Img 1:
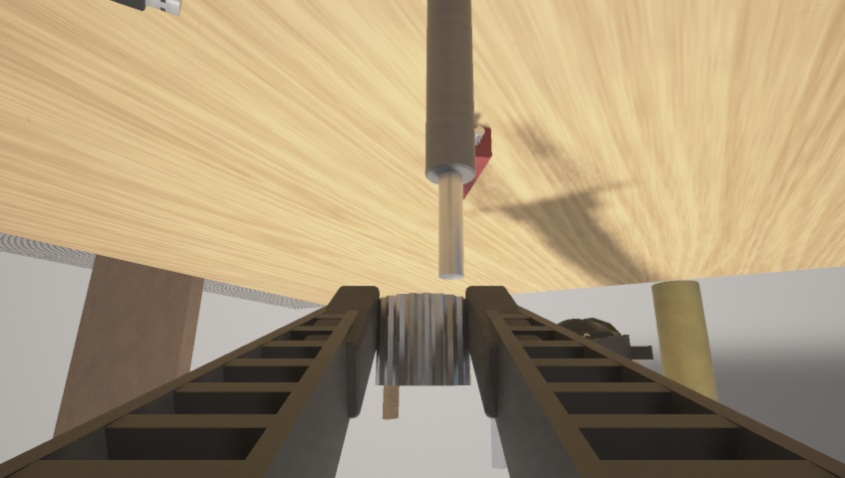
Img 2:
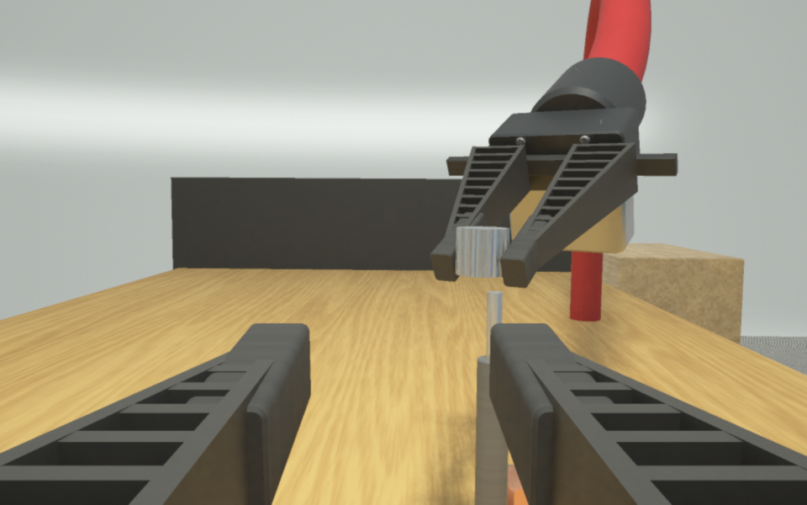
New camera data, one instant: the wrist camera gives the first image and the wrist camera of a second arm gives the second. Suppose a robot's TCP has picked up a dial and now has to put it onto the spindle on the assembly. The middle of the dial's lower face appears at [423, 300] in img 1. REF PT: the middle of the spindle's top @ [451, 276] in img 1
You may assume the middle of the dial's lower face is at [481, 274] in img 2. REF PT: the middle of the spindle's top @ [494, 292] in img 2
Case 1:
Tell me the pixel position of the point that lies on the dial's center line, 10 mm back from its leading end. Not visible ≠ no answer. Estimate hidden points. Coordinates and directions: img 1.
[423, 343]

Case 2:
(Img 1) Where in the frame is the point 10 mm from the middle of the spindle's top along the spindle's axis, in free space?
[451, 316]

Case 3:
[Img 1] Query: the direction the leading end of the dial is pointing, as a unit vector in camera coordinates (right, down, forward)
[0.00, -0.95, 0.30]

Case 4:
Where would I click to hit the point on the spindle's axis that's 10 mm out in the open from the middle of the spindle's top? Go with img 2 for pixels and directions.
[495, 267]

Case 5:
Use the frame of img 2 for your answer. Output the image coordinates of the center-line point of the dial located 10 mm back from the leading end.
[482, 250]

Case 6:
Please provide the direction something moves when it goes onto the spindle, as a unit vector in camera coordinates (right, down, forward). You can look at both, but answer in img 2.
[-0.01, 1.00, 0.08]

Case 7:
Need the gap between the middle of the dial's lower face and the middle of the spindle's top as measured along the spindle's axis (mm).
7

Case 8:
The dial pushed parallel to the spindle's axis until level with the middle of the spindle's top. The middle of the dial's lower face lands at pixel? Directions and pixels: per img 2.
[481, 290]

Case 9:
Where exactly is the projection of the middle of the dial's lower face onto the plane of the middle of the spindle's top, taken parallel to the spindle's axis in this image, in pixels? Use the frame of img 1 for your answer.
[423, 274]

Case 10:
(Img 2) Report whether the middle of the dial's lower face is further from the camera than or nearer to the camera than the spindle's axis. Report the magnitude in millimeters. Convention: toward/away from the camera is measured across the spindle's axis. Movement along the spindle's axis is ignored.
5 mm further

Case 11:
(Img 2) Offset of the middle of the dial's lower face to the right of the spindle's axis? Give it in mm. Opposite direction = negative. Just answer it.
-5

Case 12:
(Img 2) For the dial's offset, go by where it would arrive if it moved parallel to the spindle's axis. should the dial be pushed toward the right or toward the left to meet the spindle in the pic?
toward the right
